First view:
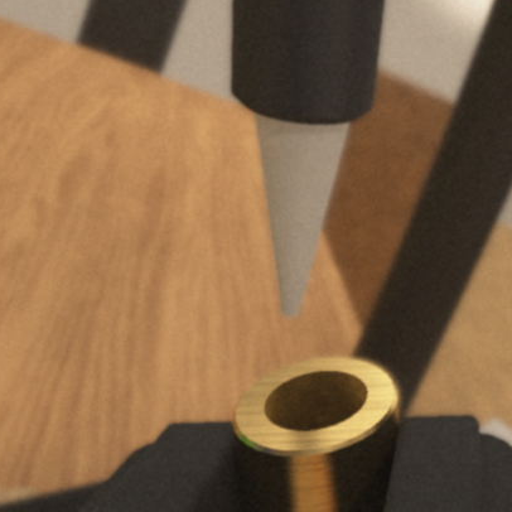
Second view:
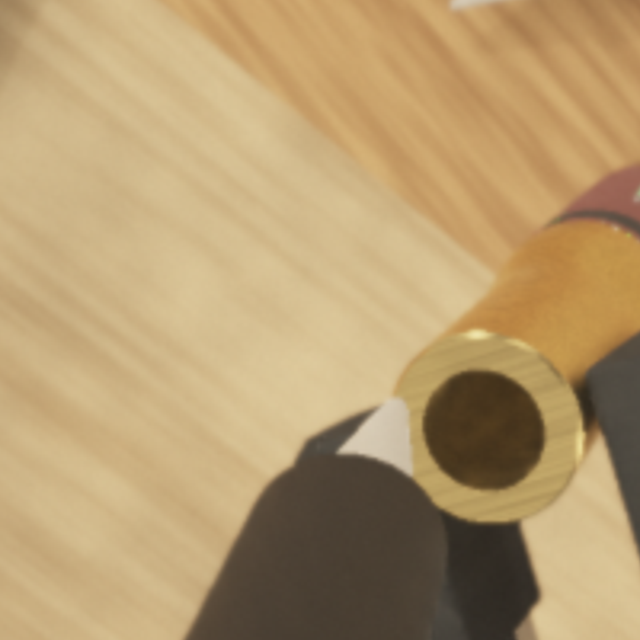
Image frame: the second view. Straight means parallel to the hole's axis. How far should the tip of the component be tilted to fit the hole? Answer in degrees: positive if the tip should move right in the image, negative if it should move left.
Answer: +12°

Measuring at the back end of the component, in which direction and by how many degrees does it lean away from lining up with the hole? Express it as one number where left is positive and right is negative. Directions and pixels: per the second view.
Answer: -12°

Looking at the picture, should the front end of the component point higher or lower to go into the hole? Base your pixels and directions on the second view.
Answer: lower

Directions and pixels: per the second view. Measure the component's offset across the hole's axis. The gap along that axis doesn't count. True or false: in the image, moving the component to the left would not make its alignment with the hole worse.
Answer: False

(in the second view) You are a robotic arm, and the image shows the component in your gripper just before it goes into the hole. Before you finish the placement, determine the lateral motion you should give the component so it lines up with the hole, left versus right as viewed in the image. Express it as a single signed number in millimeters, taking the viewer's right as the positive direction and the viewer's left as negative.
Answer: +5.6 mm

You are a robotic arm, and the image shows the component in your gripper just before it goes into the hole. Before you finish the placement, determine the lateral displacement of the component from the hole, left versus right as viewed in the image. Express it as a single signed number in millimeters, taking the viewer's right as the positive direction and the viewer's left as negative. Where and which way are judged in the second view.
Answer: -5.6 mm

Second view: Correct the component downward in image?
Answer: Yes
